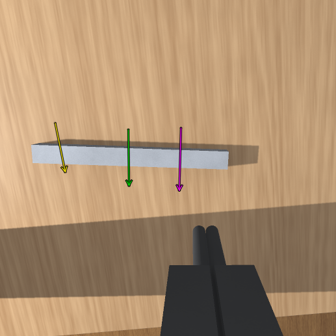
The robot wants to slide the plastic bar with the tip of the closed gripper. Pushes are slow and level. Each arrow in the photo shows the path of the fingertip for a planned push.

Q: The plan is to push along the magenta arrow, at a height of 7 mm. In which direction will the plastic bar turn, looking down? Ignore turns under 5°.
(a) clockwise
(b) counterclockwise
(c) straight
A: a
